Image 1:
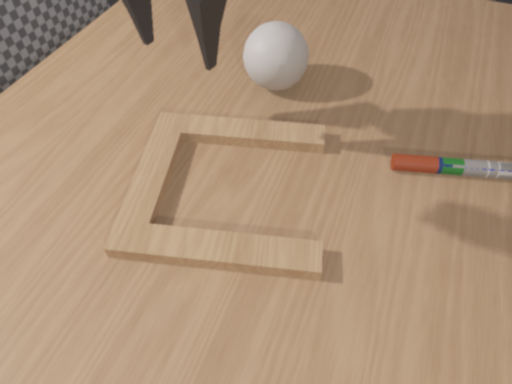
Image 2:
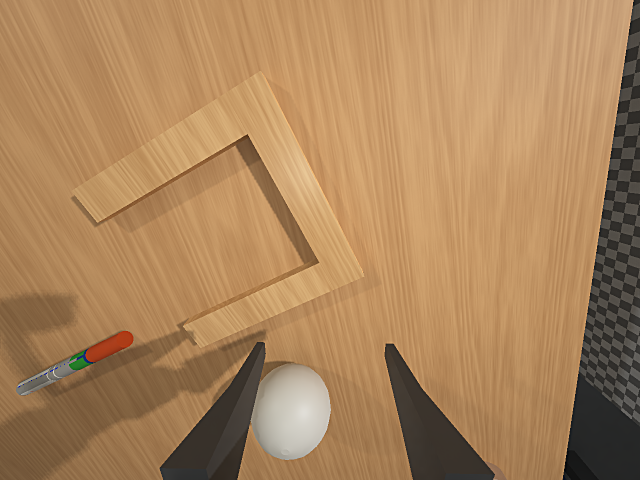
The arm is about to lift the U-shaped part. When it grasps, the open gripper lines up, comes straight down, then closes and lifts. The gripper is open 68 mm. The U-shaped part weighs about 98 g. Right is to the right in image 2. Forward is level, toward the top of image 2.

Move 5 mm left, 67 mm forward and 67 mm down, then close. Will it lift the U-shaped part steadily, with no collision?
No

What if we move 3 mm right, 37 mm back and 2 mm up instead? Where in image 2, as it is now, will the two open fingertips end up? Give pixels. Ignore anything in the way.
[273, 399] and [385, 400]

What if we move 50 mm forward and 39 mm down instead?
[273, 243] and [377, 243]

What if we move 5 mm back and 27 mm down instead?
[274, 324] and [375, 325]

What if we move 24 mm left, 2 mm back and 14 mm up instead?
[213, 369] and [343, 371]

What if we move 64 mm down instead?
[283, 289] and [366, 289]

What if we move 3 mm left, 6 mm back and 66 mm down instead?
[280, 295] and [362, 295]

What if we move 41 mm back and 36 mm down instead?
[279, 356] and [369, 357]
